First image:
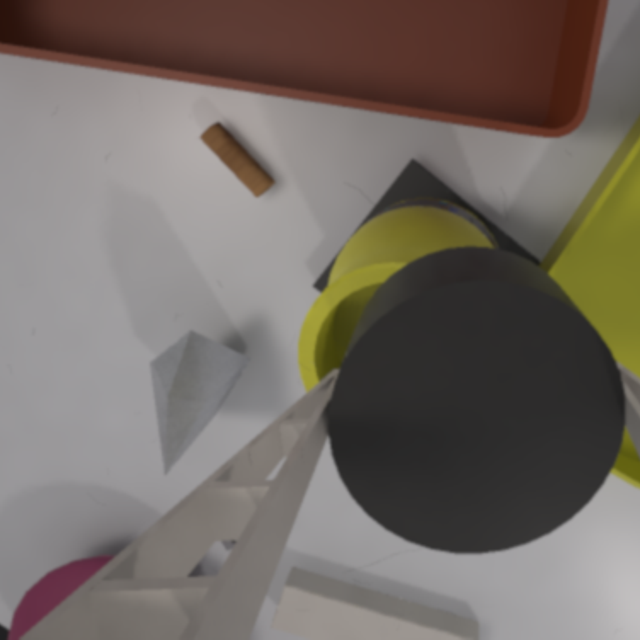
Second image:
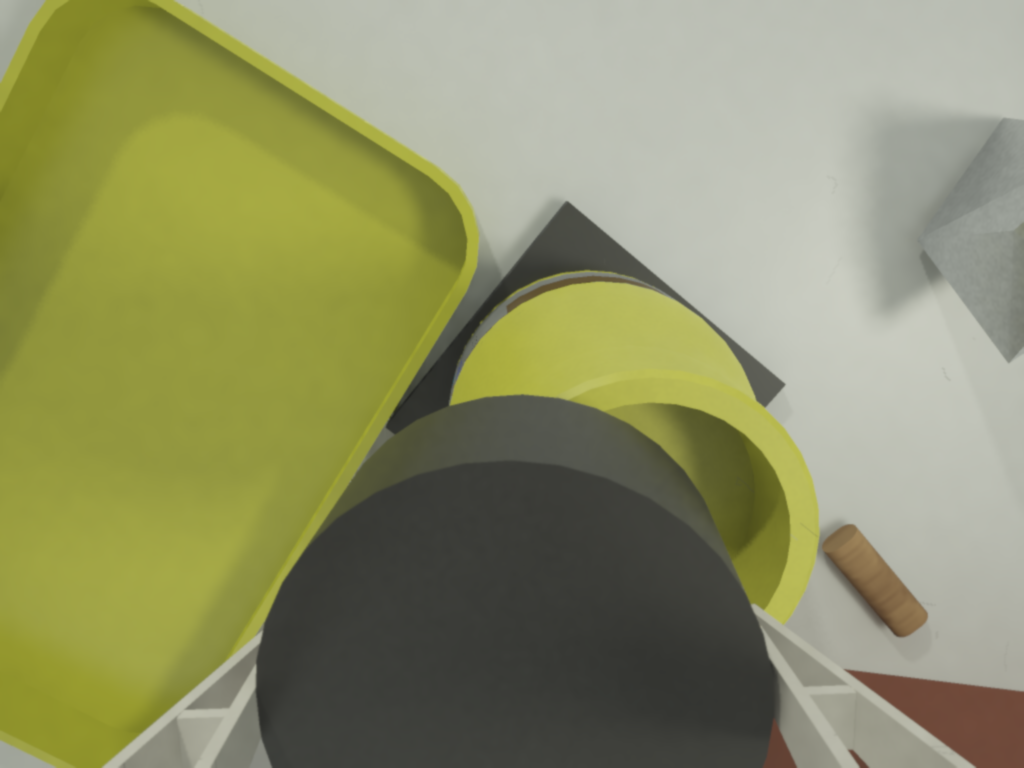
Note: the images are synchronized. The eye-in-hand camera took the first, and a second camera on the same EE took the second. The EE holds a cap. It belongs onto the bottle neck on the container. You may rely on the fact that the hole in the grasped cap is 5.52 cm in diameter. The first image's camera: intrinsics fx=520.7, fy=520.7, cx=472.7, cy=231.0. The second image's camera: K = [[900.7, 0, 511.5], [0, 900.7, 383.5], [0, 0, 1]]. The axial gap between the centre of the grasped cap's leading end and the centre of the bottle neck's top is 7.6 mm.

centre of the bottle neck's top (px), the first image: [396, 361]
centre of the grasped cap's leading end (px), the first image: [469, 359]
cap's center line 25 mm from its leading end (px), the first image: [478, 411]
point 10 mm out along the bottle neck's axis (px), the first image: [390, 378]
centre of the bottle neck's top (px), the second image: [647, 542]
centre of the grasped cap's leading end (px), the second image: [521, 590]
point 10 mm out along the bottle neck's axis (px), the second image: [660, 570]
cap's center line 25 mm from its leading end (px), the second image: [512, 685]
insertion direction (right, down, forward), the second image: [-0.03, -0.22, 0.97]
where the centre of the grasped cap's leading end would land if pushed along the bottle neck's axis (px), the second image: [519, 568]
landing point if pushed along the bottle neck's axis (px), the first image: [469, 347]

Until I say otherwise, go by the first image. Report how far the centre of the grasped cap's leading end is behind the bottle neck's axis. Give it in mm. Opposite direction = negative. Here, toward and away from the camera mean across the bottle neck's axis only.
-7.6

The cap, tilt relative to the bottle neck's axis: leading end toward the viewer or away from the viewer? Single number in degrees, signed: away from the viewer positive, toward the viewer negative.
1

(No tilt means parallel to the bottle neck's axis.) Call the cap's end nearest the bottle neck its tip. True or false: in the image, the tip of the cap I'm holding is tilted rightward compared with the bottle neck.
False
